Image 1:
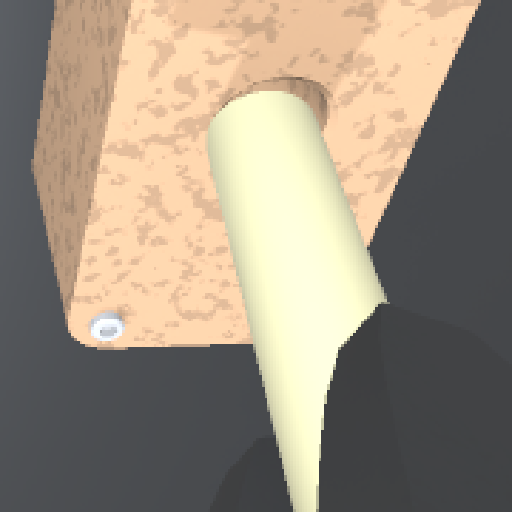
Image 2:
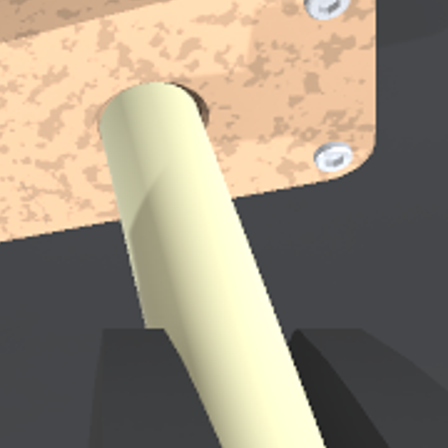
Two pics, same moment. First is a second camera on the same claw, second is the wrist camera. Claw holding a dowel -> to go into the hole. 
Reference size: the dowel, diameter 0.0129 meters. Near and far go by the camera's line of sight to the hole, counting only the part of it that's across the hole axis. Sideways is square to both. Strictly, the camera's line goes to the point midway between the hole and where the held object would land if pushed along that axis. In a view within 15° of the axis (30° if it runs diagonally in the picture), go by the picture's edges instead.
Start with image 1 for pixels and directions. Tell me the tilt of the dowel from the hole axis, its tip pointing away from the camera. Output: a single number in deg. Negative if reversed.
7
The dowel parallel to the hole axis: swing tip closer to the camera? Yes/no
yes
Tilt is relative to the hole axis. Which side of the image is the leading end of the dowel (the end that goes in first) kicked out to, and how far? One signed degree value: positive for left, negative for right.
-4°
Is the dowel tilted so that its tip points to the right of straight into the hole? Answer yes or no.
yes
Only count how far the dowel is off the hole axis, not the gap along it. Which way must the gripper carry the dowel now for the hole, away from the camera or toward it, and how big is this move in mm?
Away from the camera, 0.8 mm.
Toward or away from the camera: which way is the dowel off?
Toward the camera
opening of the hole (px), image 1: (271, 130)
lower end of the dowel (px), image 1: (261, 136)
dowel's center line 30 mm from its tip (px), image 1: (316, 314)
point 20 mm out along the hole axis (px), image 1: (328, 248)
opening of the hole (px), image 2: (149, 124)
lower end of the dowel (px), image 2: (148, 122)
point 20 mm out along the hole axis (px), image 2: (171, 237)
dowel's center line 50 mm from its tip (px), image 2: (240, 425)
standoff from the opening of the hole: 1.1 mm
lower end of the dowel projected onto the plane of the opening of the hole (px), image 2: (147, 116)
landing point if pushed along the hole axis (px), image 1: (258, 130)
